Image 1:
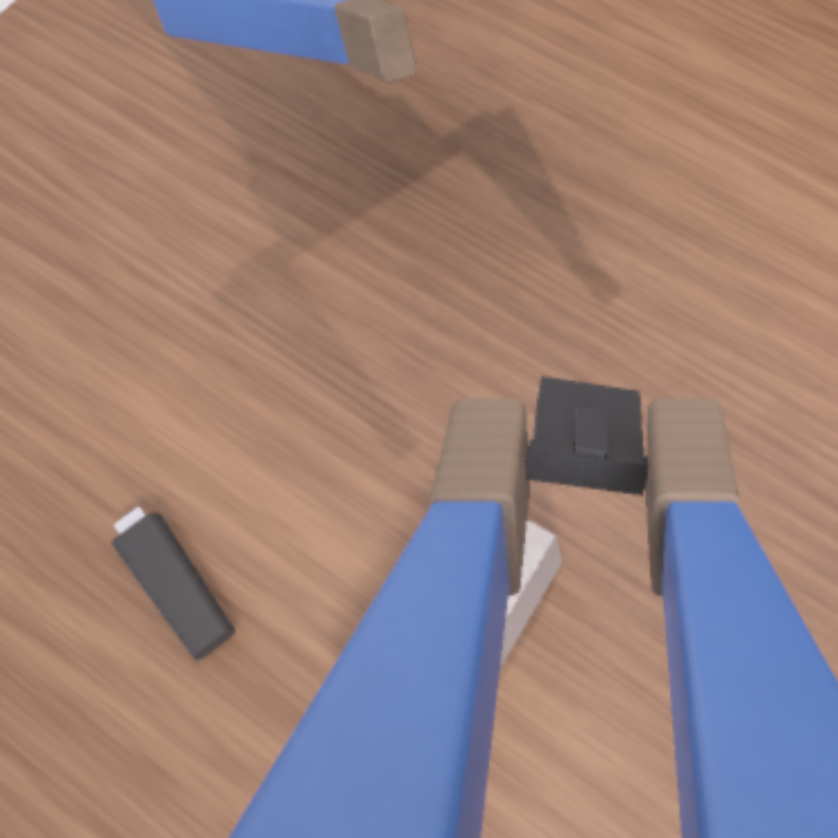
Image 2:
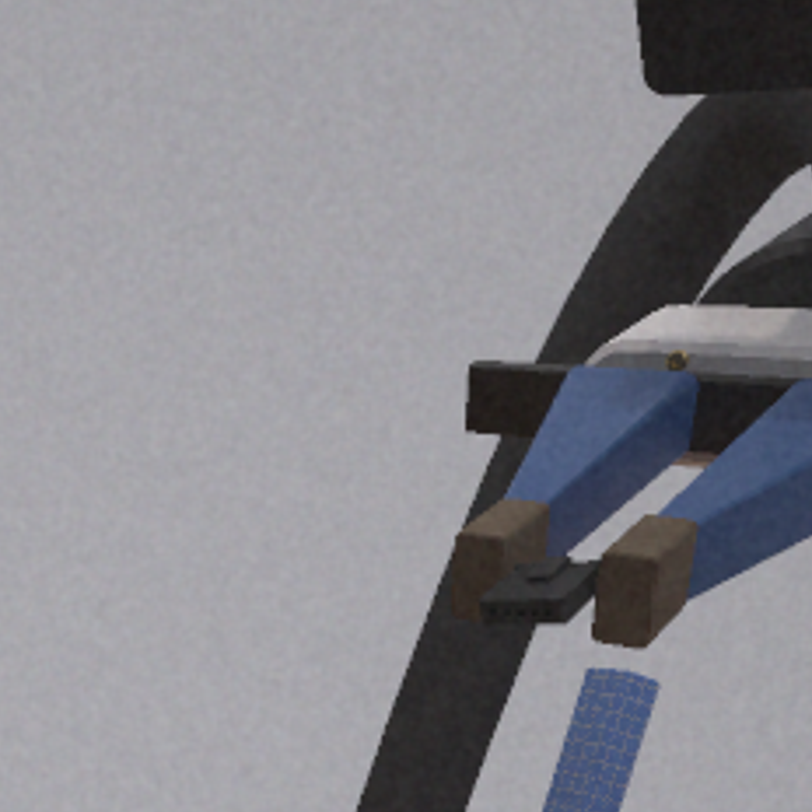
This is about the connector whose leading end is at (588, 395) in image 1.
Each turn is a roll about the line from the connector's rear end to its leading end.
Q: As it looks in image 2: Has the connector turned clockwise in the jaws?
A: no
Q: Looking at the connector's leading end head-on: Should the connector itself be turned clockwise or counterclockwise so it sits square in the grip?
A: clockwise
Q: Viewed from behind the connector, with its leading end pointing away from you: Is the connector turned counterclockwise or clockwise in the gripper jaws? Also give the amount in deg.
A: clockwise, 10°
